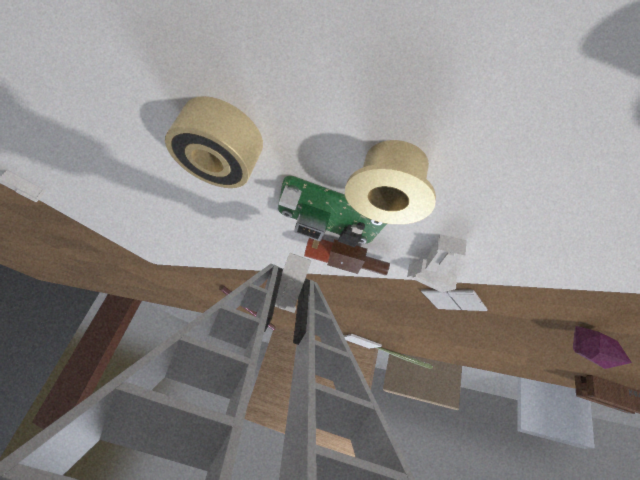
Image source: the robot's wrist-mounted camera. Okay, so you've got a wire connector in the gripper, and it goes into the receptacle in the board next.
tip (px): [300, 256]
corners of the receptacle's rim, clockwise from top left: [299, 225], [321, 232], [317, 239], [296, 232]
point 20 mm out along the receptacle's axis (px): [296, 270]
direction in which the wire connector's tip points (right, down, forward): [0.34, -0.94, 0.09]
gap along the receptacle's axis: 12.2 mm
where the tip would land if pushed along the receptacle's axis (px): [307, 234]
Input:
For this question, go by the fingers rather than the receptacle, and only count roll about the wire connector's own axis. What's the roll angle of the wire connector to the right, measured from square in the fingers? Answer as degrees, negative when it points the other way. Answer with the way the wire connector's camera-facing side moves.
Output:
-4.9
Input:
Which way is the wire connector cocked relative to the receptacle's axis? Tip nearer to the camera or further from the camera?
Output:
nearer
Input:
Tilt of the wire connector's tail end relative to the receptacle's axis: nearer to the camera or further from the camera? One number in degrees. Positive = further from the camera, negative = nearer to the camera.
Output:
20.8
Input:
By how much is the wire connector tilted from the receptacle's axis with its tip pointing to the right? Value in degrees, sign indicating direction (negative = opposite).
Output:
1.8
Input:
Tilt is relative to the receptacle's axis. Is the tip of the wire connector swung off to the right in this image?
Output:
Yes.
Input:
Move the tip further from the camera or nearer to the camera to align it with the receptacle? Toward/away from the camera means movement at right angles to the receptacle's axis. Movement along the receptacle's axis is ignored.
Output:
nearer
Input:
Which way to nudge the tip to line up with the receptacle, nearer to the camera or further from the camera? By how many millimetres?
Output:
nearer, 1.9 mm
